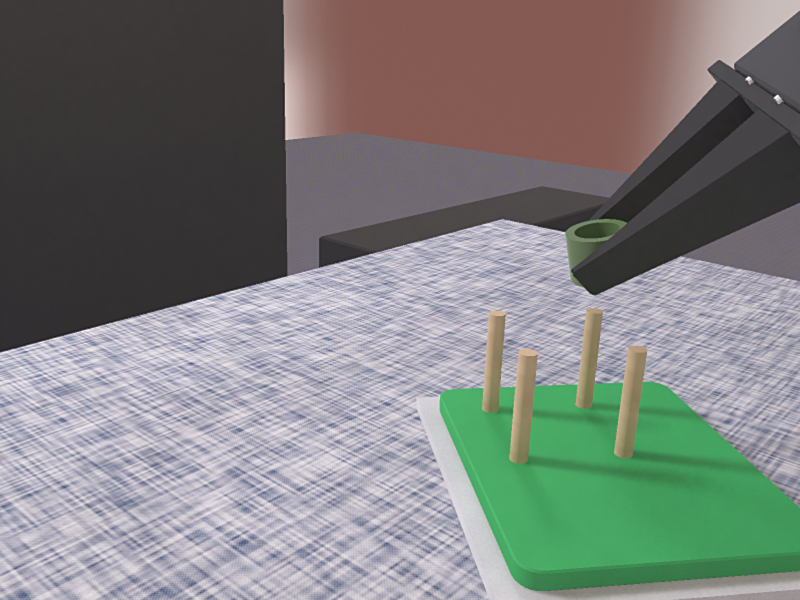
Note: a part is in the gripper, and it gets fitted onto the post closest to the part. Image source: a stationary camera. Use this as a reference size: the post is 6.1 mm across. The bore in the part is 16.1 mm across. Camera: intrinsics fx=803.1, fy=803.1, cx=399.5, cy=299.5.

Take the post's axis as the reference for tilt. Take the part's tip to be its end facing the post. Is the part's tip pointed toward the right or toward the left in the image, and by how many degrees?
Toward the right, 11°

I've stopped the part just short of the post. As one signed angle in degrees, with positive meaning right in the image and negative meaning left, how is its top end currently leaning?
-11°

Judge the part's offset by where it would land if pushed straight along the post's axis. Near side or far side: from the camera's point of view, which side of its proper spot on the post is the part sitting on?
Far side

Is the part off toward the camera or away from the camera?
away from the camera

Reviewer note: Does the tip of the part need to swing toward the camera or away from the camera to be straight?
The tip needs to swing 8° toward the camera.

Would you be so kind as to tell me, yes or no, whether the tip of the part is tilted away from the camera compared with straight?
Yes

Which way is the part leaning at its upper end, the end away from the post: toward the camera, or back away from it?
Toward the camera

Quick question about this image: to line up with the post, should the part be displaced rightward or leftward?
It should be displaced leftward.

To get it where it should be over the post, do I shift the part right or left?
left
